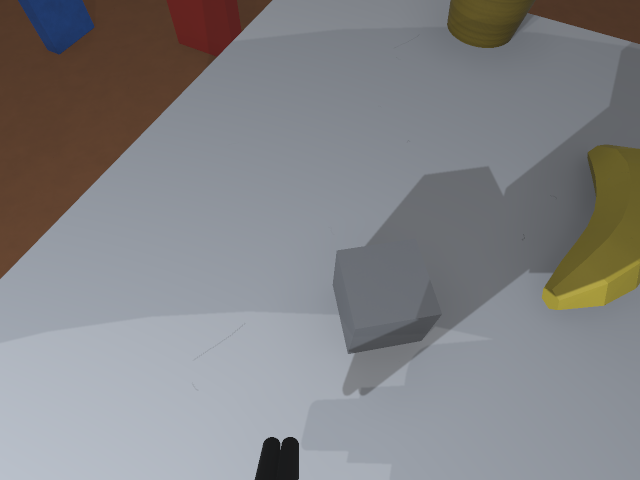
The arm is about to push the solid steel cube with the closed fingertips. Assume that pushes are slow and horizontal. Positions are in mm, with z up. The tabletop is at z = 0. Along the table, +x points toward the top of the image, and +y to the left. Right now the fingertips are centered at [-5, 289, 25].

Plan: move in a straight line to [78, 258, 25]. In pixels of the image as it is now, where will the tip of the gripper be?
[356, 257]

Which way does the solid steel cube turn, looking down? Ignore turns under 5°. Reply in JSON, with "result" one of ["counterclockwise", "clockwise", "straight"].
{"result": "clockwise"}
